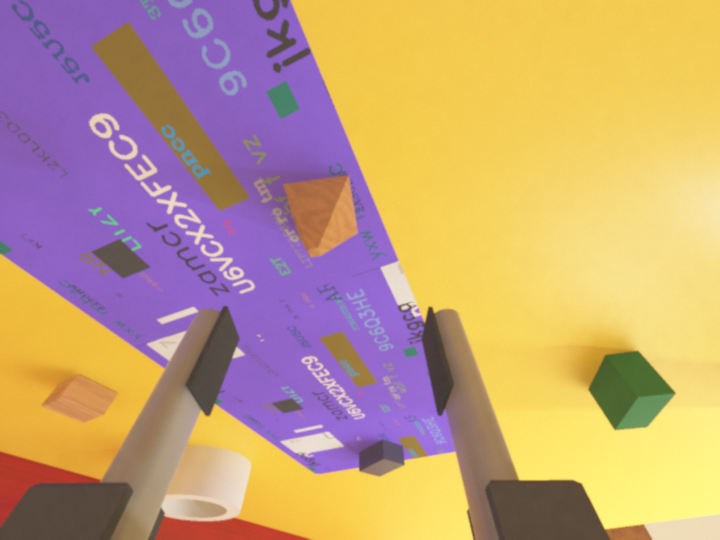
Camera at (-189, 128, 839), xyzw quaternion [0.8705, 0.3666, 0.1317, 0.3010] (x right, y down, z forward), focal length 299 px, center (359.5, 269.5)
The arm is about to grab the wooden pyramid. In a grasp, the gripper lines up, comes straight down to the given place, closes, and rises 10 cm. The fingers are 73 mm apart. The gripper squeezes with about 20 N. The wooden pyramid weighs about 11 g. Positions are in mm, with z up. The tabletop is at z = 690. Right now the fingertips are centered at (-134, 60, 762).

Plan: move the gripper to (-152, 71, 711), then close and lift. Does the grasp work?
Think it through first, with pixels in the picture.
Open fingertips: (250, 211) and (403, 212)
Their height above the table: 21 mm
Way in: clear.
The fingers overlap it by 20 mm from their tips.
Width at the pads: 19 mm
Once gripped, the pads press on it about 20° from head-on.
Weight: about 11 g
Center of mass: (320, 220), 5 mm horizontally from the middle of where it's gripped
The pads can hold that.
Answer: Yes
